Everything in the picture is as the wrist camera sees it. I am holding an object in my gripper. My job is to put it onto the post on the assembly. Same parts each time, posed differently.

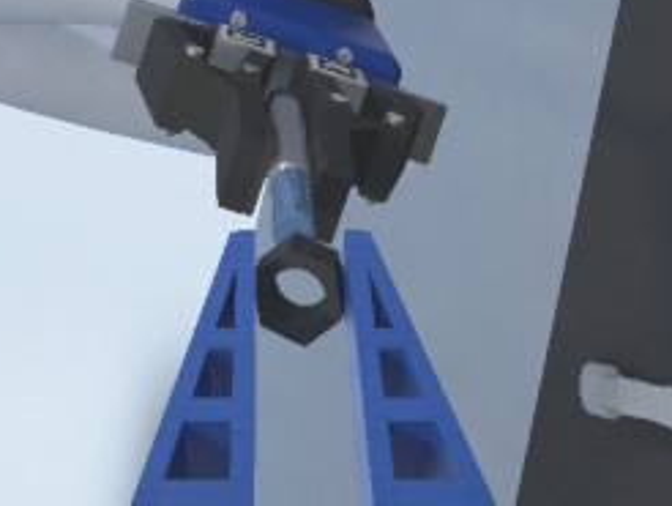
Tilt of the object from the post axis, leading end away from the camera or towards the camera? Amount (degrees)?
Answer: Away, 3°
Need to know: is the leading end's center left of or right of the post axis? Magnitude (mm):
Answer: Right, 1 mm
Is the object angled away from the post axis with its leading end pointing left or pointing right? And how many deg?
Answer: Right, 10°
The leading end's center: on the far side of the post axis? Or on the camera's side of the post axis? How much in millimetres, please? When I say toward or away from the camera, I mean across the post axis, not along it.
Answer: Camera's side, 1 mm
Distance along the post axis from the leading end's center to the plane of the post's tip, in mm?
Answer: 18 mm

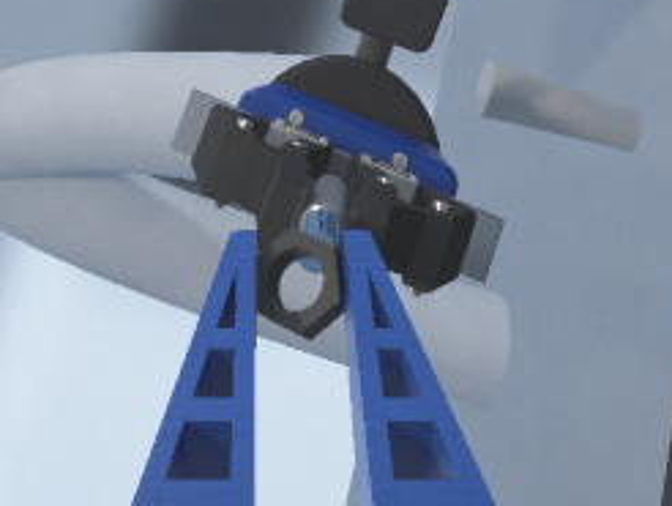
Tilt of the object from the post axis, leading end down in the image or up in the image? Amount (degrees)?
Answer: Down, 23°
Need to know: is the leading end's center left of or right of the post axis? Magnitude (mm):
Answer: 0 mm
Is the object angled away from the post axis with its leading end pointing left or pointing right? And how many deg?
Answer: Right, 11°
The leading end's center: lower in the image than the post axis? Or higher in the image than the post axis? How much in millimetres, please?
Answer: 0 mm
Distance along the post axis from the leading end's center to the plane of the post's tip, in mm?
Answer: Unclear when looking along the axis: probably 13 to 32 mm. A side view would help.

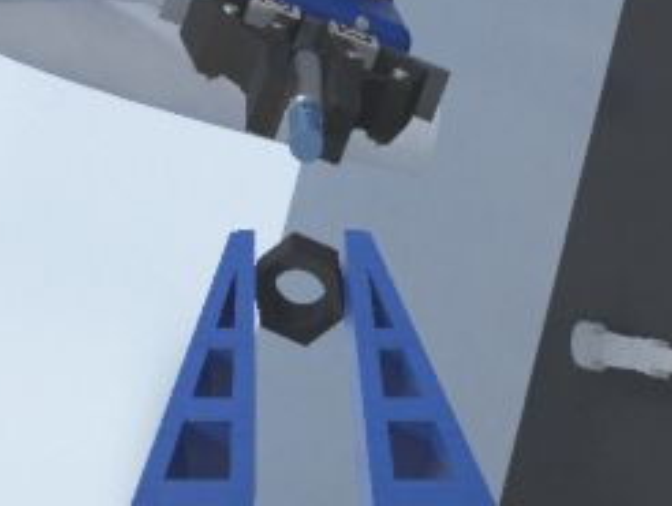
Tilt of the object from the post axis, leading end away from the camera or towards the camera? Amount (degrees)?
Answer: 0°
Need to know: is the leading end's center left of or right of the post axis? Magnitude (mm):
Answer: Left, 1 mm
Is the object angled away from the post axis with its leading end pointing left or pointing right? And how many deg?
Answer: Right, 4°
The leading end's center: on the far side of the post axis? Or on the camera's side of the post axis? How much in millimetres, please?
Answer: Far side, 1 mm
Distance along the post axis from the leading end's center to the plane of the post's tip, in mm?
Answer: 57 mm

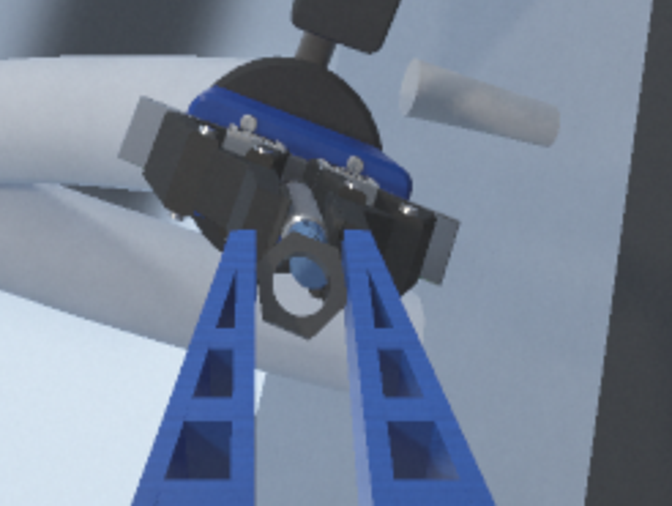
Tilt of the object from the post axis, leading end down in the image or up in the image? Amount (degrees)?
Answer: Down, 18°
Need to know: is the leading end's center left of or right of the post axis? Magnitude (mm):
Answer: Left, 3 mm
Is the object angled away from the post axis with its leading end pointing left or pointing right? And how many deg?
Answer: 0°
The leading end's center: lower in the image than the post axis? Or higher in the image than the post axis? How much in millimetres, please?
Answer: Higher, 1 mm
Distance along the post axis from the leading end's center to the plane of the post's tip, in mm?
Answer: Unclear when looking along the axis: probably 5 to 23 mm. A side view would help.

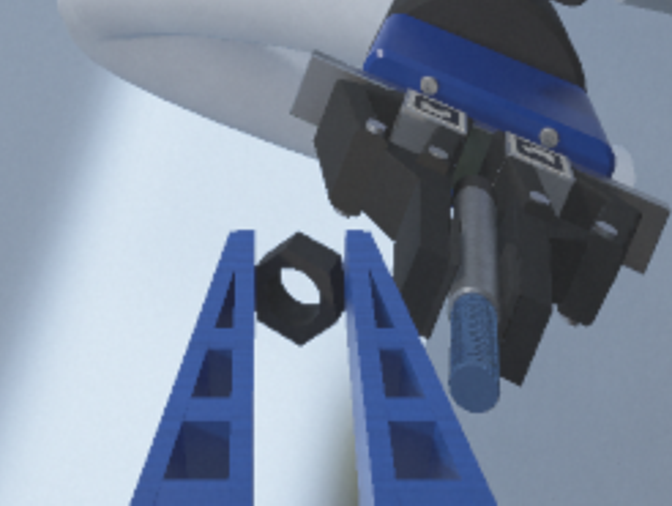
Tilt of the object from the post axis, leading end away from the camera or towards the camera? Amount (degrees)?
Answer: Towards, 2°
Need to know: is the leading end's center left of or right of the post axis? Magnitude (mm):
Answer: Left, 28 mm
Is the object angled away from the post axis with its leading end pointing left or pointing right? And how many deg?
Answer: Right, 7°
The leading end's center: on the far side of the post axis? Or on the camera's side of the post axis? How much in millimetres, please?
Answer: Camera's side, 10 mm
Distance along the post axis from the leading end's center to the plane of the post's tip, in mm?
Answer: 1 mm

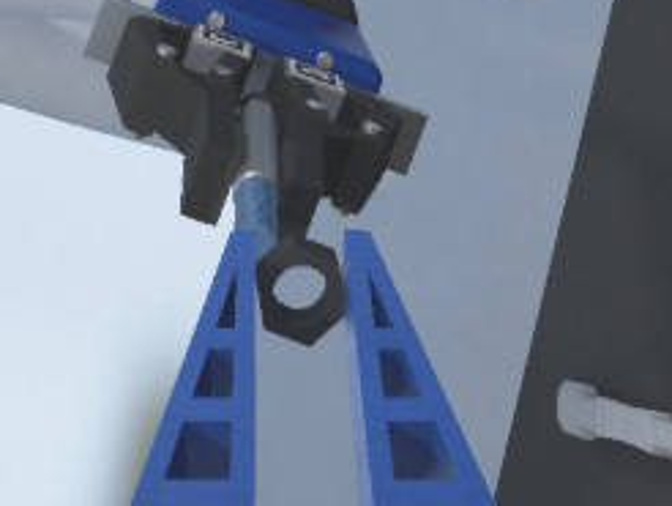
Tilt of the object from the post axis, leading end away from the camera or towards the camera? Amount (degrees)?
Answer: Away, 7°
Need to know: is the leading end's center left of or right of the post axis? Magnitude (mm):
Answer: Right, 7 mm
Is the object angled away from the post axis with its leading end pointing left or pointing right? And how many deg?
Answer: Left, 2°
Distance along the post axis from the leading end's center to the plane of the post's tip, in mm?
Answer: 11 mm

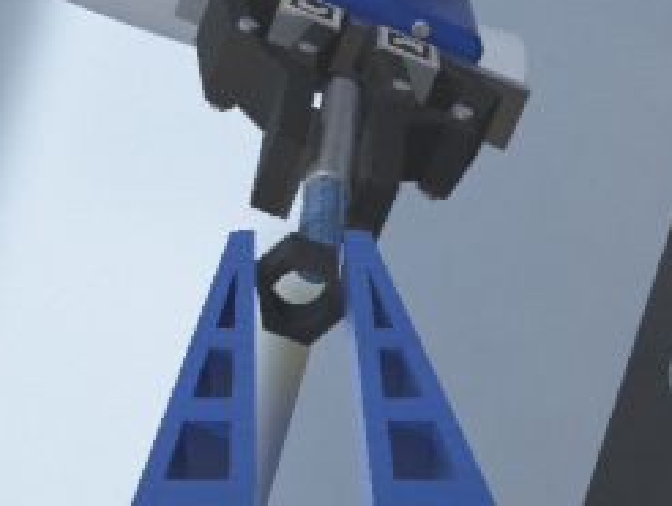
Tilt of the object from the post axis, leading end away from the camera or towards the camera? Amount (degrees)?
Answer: Away, 7°
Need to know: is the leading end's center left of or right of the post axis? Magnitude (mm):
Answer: Left, 2 mm
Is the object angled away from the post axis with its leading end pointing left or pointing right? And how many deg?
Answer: Left, 8°
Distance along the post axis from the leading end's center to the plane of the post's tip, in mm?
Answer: 4 mm
